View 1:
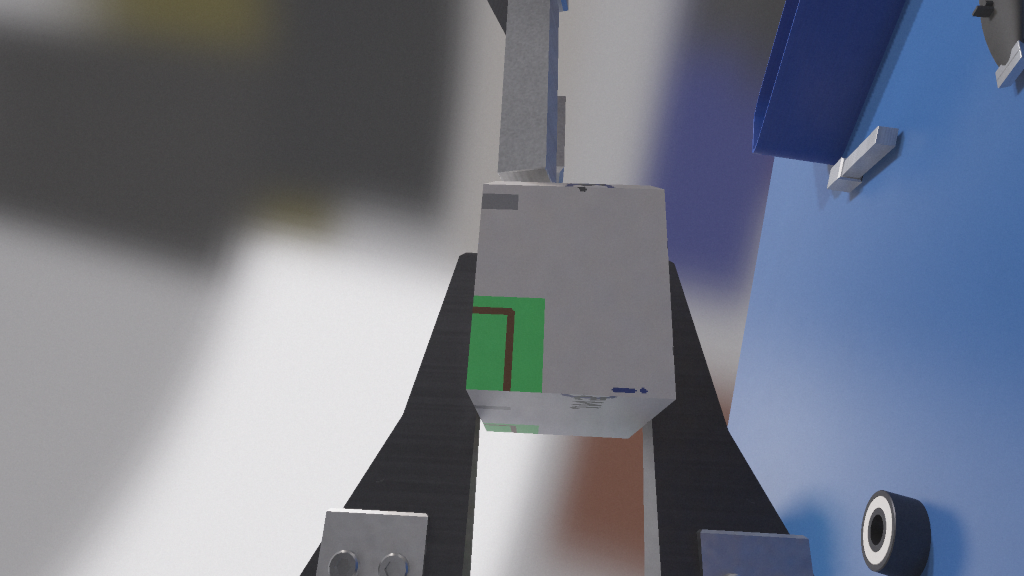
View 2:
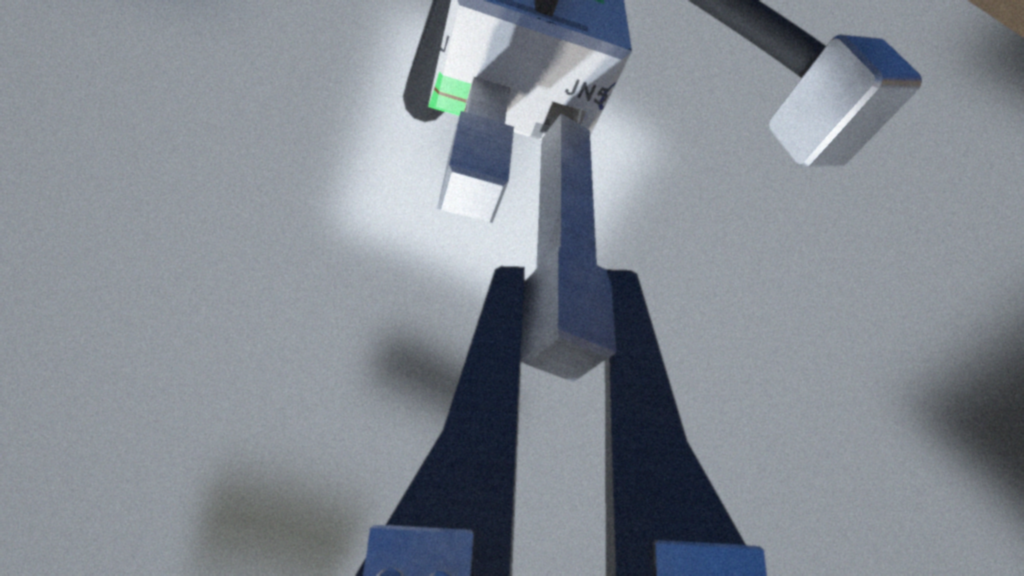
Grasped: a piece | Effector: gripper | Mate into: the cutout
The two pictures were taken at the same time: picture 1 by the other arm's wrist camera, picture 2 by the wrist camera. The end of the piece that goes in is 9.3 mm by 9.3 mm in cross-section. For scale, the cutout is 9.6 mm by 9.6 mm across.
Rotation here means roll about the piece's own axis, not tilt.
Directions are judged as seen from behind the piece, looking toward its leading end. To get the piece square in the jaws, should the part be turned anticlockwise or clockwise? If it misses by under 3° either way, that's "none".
Anticlockwise

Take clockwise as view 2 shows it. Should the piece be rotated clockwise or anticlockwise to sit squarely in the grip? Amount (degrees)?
Anticlockwise, 32°

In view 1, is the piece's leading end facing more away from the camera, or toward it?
Toward

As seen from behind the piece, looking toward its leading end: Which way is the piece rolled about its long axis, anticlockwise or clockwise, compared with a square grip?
Clockwise
